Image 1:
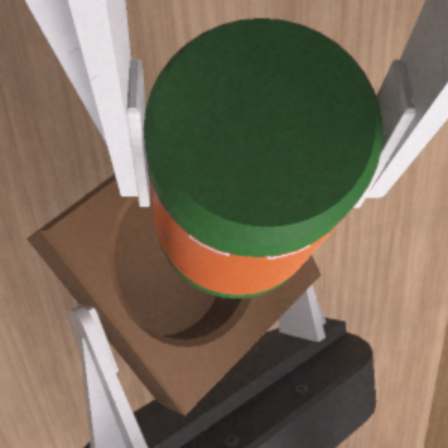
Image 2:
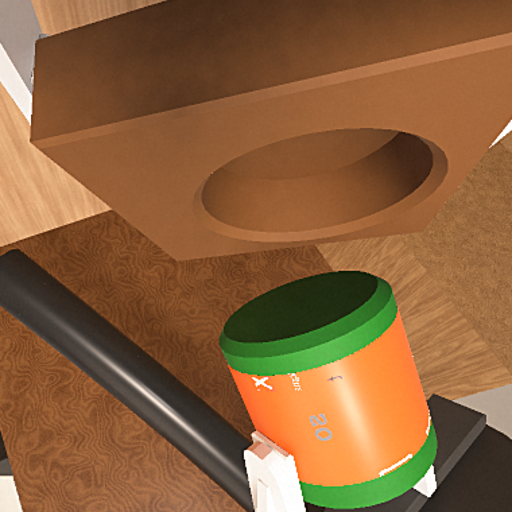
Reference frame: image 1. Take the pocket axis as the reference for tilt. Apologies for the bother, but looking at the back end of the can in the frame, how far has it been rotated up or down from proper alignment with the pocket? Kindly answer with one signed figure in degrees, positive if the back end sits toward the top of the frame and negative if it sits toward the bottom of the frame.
+19.2°

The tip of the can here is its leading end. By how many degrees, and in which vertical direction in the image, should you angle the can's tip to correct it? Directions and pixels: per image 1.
19.2° up

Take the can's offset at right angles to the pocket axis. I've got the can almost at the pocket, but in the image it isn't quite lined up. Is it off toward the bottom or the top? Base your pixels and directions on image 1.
top

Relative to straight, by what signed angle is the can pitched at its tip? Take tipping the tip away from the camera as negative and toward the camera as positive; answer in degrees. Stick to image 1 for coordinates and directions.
-26.8°

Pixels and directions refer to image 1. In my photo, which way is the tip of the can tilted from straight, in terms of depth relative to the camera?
Away from the camera

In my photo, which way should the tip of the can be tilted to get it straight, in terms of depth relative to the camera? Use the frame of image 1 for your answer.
Toward the camera
